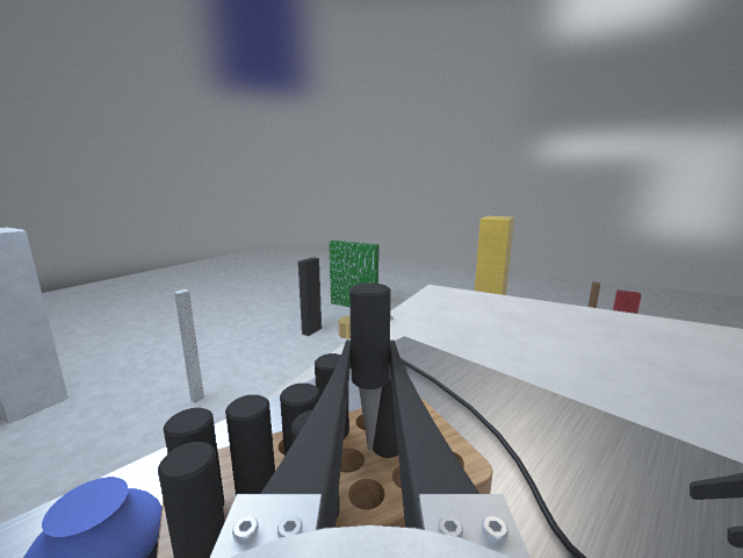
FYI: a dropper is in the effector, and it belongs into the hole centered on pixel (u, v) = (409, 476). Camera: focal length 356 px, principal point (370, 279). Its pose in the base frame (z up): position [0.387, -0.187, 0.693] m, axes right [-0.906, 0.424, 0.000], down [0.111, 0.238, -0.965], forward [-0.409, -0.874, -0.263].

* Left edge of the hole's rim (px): (392, 475)
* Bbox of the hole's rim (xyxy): [392, 463, 426, 491]
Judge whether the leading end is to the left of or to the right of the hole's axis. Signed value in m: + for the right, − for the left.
-0.0194
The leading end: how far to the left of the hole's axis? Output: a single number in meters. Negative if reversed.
0.0194
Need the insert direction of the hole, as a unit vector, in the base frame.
[0.00, 0.00, -1.00]
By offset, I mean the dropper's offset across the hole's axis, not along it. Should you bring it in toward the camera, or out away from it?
In toward the camera
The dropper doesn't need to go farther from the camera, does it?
No, it doesn't.
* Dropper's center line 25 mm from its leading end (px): (370, 404)
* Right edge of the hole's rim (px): (426, 477)
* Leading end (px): (370, 448)
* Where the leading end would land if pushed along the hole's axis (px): (370, 463)
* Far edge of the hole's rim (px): (408, 463)
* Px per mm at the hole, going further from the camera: 1.7
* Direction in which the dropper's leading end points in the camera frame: [0.00, 0.96, 0.26]
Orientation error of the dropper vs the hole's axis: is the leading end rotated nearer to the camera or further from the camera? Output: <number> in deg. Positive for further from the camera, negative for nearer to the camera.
0
